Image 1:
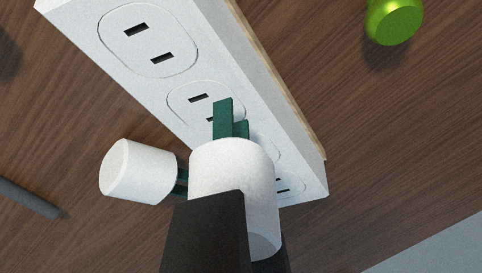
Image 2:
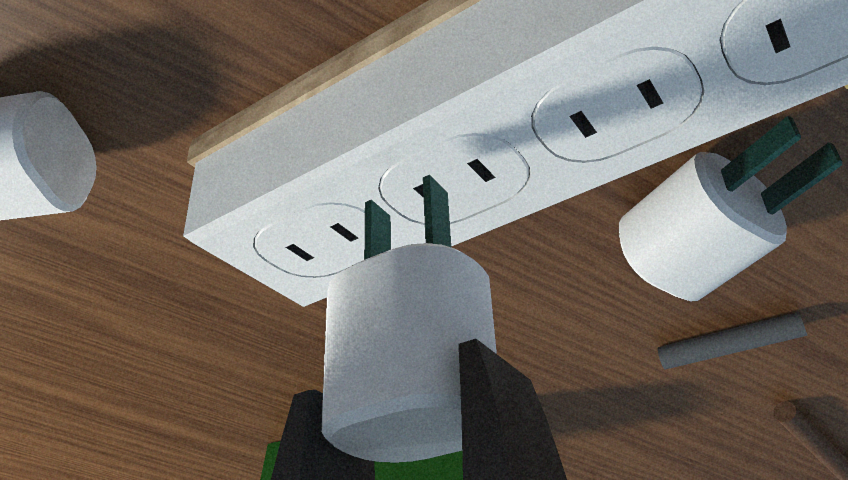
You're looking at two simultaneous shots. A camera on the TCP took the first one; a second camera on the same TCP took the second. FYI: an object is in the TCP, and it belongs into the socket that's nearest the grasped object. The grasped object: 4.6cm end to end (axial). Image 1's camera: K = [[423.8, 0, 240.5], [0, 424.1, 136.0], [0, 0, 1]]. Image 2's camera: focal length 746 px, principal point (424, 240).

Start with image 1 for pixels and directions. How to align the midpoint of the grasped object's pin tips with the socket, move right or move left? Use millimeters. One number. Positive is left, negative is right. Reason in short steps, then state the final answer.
Leading end at (231, 111), socket at (207, 108)
Gap along the axis ≈ 8.2 mm
Pushed straight in, it lands at (230, 91)
Its miss has a component of 23.4 px right
Scale that way ≈ 2.91 px/mm
Offset = 23.4 / 2.91 = 8.0 mm
Answer: +8.0
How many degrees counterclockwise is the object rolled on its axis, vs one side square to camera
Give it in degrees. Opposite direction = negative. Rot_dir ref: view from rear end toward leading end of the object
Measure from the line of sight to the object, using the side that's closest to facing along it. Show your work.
Across its leading end, its midline runs from (222, 113) to (240, 108)
Square to the camera, that would run from (221, 111) to (240, 111)
So it's rolled about 24° counterclockwise
Answer: +24
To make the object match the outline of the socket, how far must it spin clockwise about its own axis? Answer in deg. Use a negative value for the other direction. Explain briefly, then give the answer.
Across its leading end, its midline runs from (222, 113) to (240, 108)
Matched to the socket, that would run from (222, 114) to (240, 108)
So it's rolled about 2° clockwise
Answer: -2
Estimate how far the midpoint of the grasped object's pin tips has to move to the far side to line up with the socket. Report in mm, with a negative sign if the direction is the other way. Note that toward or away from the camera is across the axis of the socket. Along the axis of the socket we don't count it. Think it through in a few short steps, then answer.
Image 1: leading end at (231, 111), socket at (207, 108)
Image 2: leading end at (406, 195), socket at (454, 183)
Let g be the gap along the axis, d the offset away from image 1's camera, and s the offset to the right in image 1
s ≈ 8.1 mm
In image 1 it looks 1.0 mm out along the axis: 0.79 g + 0.61 d - 0.02 s = 1.0
In image 2 it looks -9.0 mm across the axis (right is positive): 1.0 d - 0.03 s = -9.0
Solving: g = 8.2 mm, d = -8.8 mm
Answer: +8.8
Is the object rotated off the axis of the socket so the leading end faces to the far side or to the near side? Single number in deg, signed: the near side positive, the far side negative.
-1
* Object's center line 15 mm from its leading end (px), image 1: (232, 150)
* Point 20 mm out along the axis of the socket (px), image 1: (207, 156)
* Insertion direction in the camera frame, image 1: [-0.04, -0.83, 0.56]
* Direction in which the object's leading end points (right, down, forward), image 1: [-0.04, -0.83, 0.56]
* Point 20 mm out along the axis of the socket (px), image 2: (461, 267)
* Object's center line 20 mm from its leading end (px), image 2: (408, 288)
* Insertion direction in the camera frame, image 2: [-0.04, -0.82, 0.57]
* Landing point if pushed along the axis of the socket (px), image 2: (404, 161)
